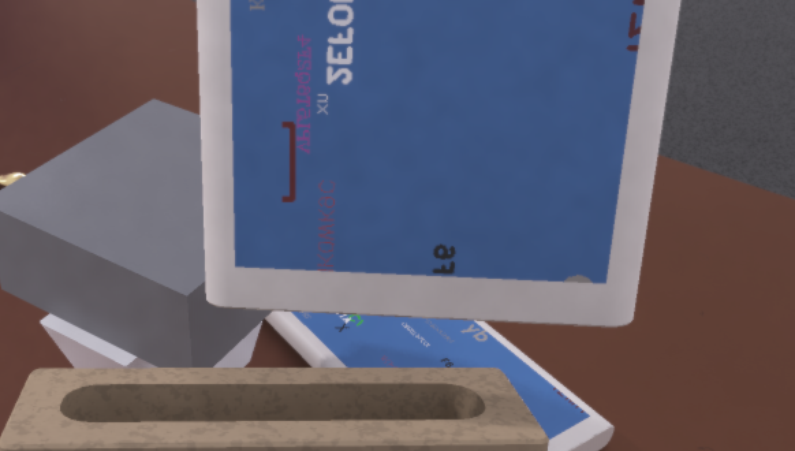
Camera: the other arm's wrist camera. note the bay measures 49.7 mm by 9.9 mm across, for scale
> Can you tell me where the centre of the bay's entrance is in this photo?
(276, 401)

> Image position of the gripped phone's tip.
(414, 306)

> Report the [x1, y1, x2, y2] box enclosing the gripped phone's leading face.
[209, 286, 632, 328]

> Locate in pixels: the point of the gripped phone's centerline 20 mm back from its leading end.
(424, 128)

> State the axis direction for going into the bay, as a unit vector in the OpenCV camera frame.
[-0.04, 0.93, 0.37]

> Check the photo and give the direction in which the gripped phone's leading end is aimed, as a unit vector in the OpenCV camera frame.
[-0.01, 0.93, 0.37]

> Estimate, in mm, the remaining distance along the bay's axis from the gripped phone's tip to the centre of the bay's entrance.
12.3 mm

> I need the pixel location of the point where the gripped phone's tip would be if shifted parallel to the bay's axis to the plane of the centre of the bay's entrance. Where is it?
(406, 404)

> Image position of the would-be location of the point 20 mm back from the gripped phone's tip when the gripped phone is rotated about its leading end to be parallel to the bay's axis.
(429, 128)

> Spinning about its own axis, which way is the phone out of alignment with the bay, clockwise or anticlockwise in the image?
It's out clockwise.

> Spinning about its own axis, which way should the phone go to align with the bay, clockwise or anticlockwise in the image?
It should go anticlockwise.

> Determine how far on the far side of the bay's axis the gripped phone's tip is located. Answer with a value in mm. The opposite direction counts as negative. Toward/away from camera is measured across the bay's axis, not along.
+1.4

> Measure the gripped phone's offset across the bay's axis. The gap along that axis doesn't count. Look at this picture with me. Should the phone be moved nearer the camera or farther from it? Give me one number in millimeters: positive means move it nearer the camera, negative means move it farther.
+1.4 mm
